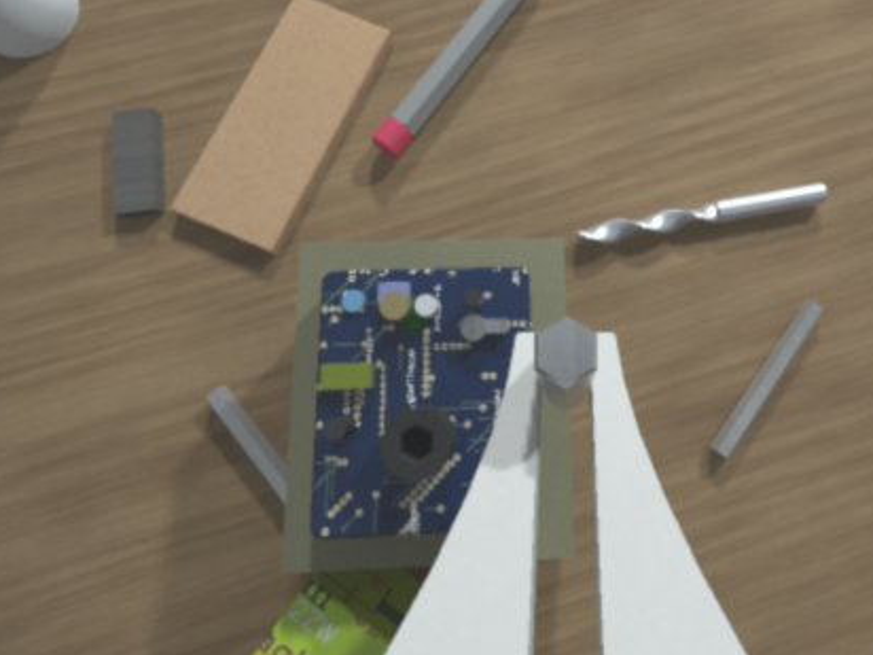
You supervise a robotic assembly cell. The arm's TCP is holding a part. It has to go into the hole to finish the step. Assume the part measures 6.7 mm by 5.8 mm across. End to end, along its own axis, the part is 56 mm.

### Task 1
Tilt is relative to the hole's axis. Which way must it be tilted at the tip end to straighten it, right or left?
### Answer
left
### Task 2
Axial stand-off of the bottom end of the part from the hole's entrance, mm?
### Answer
Hard to tell from nearly end-on: roughly 2 to 15 mm. A look from the side would help.
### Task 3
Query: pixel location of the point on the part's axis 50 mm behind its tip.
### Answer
x=565, y=359
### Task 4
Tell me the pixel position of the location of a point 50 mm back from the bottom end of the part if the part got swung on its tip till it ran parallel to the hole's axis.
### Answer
x=593, y=411
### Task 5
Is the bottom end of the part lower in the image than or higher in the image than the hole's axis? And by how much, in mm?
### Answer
higher, 9.9 mm
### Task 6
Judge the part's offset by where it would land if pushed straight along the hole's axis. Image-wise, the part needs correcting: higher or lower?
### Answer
Lower
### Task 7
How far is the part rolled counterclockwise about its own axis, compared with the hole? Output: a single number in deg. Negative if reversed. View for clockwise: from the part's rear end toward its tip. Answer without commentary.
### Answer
-2
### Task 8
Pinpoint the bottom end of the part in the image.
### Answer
x=565, y=393
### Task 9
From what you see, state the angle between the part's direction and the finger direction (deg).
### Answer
61°
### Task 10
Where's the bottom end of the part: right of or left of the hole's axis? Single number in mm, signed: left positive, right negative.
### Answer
-28.7
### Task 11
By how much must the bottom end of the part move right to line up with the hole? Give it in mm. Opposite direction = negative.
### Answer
-28.7
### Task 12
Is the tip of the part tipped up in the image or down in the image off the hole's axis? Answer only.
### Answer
down
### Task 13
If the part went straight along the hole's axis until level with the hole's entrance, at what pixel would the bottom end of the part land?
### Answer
x=562, y=391
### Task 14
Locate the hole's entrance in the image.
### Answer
x=415, y=444
